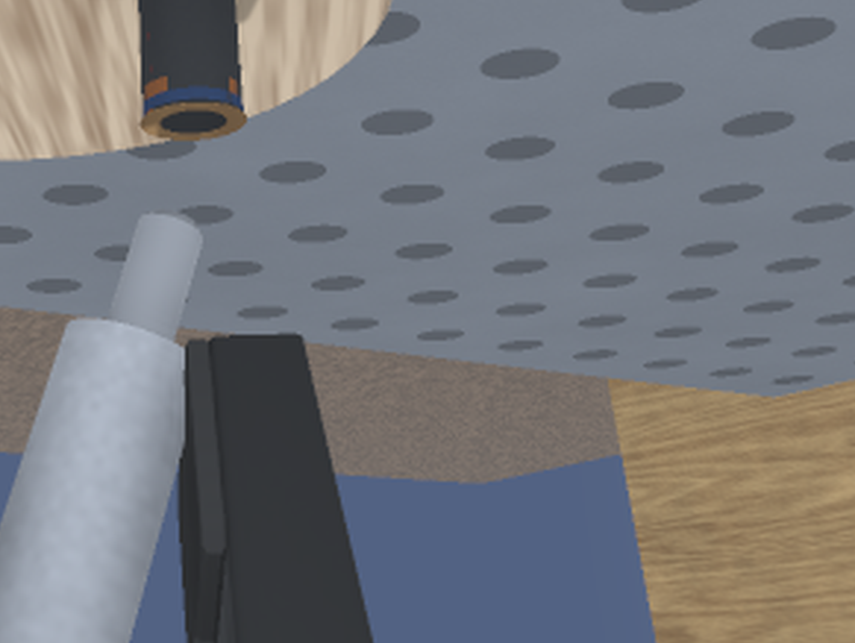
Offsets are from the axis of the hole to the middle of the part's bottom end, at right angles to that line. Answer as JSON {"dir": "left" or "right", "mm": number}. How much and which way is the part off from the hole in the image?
{"dir": "left", "mm": 2.1}
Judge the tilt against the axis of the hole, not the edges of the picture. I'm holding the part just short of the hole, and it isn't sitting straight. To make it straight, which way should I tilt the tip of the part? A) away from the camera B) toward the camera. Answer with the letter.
B
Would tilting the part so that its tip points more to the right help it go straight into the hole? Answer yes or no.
no
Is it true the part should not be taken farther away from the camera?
No
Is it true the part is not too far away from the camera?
Yes
